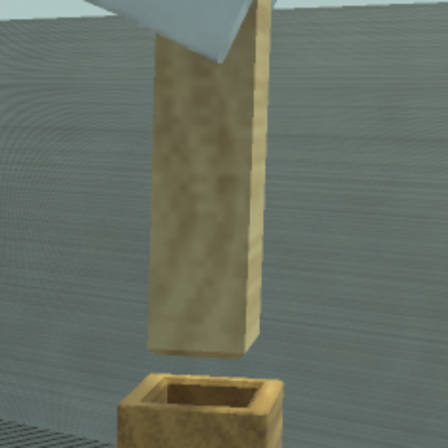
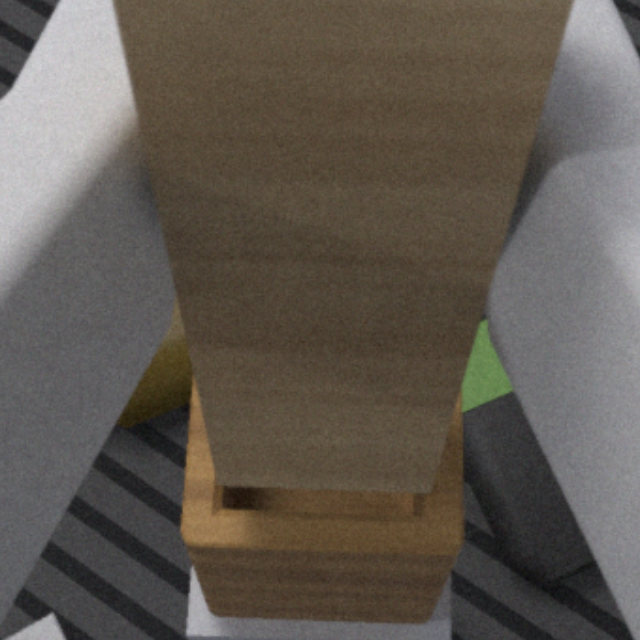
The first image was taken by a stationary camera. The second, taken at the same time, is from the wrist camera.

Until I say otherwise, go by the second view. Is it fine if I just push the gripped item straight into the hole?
Yes. It's lined up and straight, so push it straight in.
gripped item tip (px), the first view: (205, 347)
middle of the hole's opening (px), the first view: (204, 391)
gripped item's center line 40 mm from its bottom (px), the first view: (212, 119)
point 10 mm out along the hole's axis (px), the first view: (205, 336)
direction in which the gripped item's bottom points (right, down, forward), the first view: [-0.02, 0.99, 0.15]
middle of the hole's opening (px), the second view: (325, 437)
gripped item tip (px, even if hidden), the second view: (326, 417)
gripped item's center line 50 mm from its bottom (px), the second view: (333, 230)
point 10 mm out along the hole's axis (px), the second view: (326, 411)
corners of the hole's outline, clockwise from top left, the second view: (230, 364), (425, 371), (425, 514), (220, 507)
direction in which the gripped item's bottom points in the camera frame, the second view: [-0.01, 0.48, 0.88]
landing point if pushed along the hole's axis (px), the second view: (325, 437)
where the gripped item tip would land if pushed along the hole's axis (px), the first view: (204, 391)
